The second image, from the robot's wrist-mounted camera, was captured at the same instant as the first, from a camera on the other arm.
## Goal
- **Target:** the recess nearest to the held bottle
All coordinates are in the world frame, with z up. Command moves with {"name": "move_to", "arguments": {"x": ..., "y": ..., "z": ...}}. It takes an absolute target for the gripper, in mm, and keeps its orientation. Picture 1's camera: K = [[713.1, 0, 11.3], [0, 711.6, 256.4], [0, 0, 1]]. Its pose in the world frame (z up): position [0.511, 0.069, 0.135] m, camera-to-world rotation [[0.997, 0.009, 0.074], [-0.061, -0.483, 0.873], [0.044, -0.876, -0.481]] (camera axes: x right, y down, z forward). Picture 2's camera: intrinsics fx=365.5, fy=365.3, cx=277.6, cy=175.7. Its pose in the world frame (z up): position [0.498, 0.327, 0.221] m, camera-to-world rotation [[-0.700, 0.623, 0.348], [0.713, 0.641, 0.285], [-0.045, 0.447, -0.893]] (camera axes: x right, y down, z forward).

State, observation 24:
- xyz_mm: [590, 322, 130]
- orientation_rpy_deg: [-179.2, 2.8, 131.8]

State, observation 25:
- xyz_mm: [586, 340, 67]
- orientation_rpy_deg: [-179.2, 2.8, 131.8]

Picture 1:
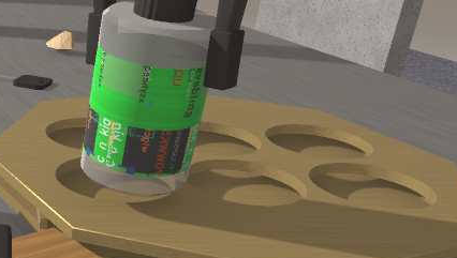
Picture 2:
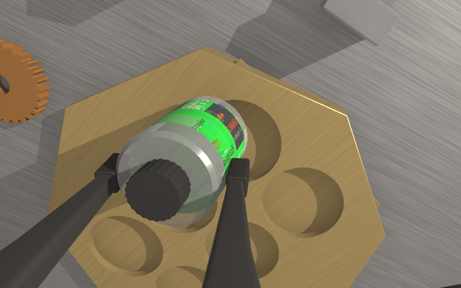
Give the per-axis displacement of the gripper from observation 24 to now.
[-4, 18, -63]

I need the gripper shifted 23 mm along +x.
{"name": "move_to", "arguments": {"x": 609, "y": 340, "z": 67}}

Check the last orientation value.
[-179.2, 2.8, 131.8]
